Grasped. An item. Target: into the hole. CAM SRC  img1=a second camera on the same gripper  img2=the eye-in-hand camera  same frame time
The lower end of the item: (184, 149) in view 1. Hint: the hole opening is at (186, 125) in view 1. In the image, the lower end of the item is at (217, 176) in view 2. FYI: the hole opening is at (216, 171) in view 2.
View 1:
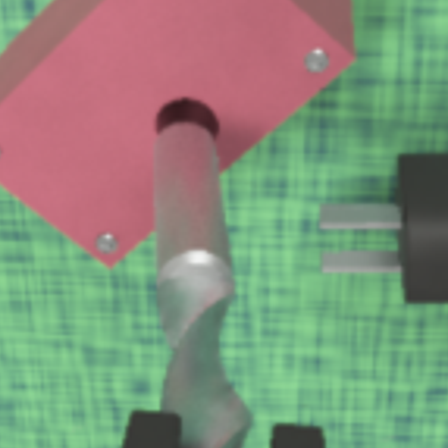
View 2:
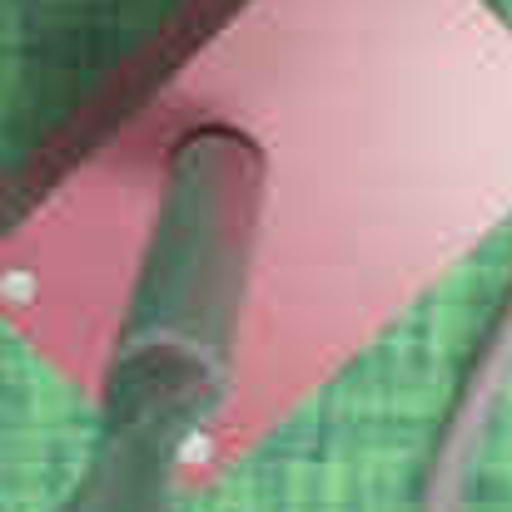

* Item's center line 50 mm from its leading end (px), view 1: (194, 276)
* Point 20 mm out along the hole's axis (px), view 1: (177, 179)
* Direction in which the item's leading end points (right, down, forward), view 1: [-0.04, -0.38, 0.92]
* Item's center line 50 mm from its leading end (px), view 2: (168, 368)
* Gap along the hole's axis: 6.9 mm
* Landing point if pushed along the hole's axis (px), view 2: (216, 161)
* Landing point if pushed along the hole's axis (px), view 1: (187, 131)

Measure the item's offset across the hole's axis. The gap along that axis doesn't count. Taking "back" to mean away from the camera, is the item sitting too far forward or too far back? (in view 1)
too far back

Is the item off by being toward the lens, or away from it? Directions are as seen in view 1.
Away from the lens, 1.3 mm.

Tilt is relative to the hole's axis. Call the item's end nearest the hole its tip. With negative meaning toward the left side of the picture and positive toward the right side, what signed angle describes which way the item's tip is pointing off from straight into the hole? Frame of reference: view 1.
-6°

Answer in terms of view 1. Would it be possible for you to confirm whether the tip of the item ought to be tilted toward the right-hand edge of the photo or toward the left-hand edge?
It ought to be tilted toward the right-hand edge.

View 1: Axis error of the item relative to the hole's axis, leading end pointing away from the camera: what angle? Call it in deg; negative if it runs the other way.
9

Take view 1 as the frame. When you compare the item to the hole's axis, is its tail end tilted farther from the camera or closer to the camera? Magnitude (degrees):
Closer, 9°
